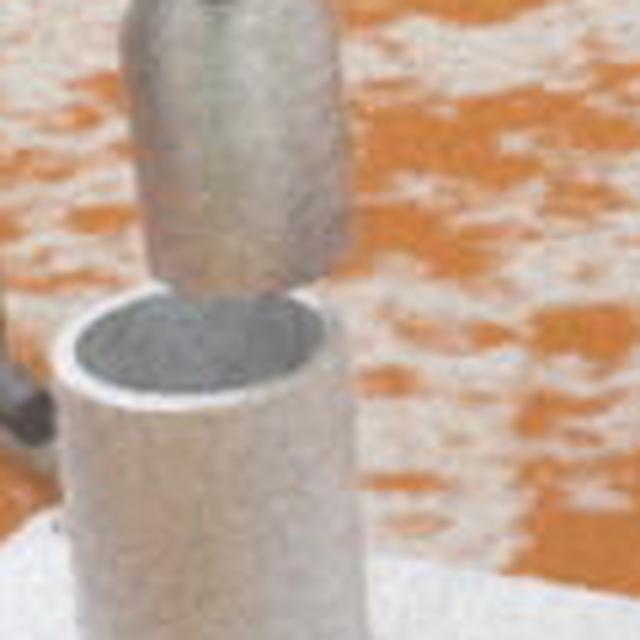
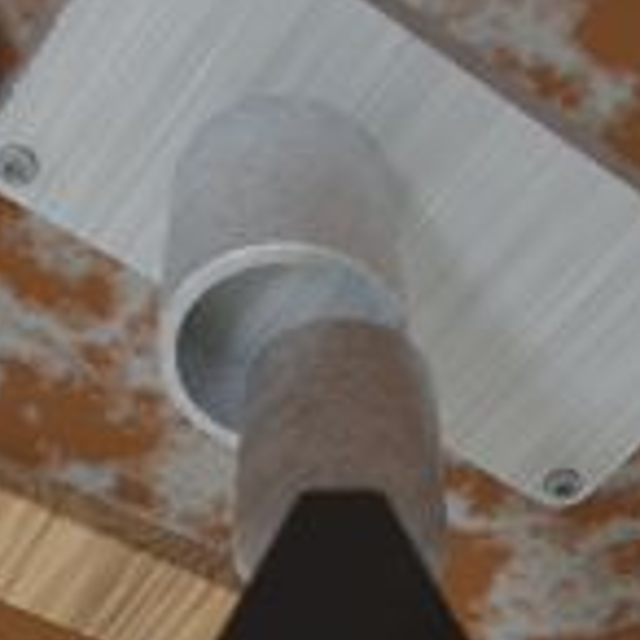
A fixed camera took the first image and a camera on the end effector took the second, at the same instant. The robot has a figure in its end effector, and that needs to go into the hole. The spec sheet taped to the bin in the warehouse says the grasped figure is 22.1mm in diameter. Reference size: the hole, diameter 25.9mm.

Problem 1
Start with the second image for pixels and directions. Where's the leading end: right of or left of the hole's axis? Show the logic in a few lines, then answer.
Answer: Leading end at (340, 396), hole at (284, 356)
Gap along the axis ≈ 8.4 mm
Pushed straight in, it lands at (337, 354)
Its miss has a component of 53.1 px right
Scale that way ≈ 8.47 px/mm
Offset = 53.1 / 8.47 = 6.3 mm
Answer: right
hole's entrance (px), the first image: (199, 339)
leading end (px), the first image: (253, 254)
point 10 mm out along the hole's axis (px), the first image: (191, 248)
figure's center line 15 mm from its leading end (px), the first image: (237, 117)
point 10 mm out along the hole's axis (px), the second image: (285, 407)
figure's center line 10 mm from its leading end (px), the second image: (339, 450)
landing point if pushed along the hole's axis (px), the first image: (259, 330)
